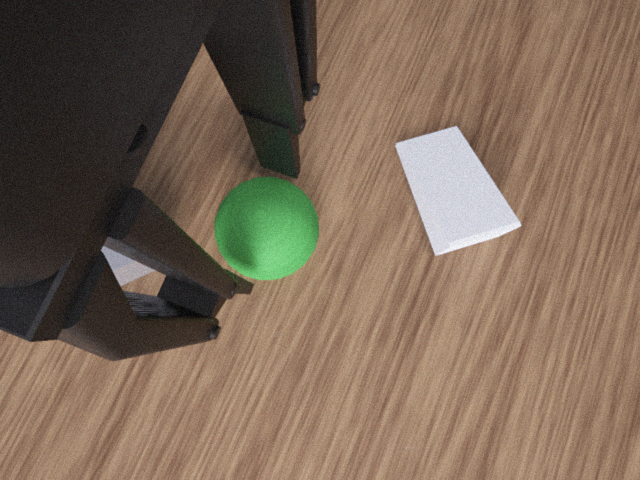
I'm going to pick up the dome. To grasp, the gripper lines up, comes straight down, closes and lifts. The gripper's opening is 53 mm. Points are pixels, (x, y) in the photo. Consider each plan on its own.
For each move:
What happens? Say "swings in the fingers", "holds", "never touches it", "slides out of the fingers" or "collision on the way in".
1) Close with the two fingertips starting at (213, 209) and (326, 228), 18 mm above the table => slides out of the fingers
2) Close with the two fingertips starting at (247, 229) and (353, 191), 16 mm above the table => collision on the way in
